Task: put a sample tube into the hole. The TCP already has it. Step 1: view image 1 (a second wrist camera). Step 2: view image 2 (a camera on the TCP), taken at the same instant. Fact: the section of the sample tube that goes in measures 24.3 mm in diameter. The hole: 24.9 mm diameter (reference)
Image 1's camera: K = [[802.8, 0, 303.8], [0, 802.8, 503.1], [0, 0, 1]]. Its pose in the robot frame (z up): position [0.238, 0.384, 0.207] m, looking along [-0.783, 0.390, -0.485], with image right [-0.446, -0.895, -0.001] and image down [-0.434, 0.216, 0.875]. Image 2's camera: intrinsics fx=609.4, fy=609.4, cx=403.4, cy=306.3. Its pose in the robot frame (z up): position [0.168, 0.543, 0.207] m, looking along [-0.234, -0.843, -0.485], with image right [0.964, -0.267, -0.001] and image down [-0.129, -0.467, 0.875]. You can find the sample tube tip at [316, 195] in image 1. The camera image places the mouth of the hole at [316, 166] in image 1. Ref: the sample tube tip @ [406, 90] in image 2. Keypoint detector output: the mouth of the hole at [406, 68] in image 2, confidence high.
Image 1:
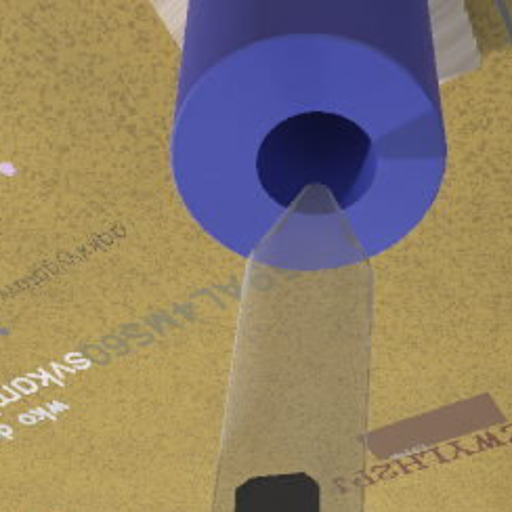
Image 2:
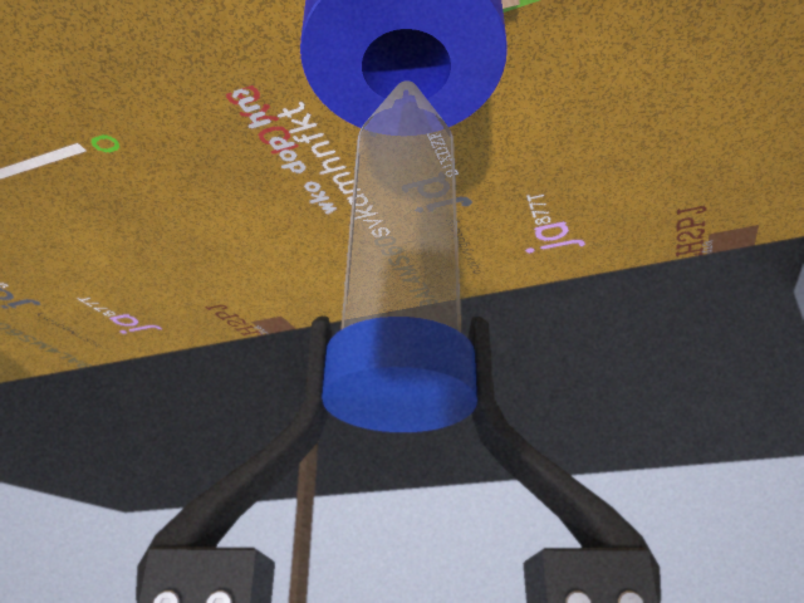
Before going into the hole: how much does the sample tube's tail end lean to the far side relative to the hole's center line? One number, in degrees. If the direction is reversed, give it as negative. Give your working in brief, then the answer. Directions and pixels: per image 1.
If it were straight, the sample tube would be seen about 40° from end-on
It's seen about 42° from end-on
Its tail end leans 42 - 40 = 2° to the far side, so its tip points to the near side
Final answer: 2

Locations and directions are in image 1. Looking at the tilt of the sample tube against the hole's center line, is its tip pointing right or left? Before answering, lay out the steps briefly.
Tip at [316, 195]
50 mm back along its center line: [297, 403]
If it were straight, that would be at [318, 398]
The difference has a component of 21.2 px left
At about 5.86 px/mm, that's 21.2 / 5.86 = 3.6 mm
Its tail end leans asin(3.6 / 50) = 4° that way, so its tip points right
Final answer: right
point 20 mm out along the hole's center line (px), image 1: [317, 236]
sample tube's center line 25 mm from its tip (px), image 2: [405, 154]
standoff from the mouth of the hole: 8.8 mm
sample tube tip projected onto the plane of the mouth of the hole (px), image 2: [406, 68]
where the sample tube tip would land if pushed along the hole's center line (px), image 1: [316, 166]
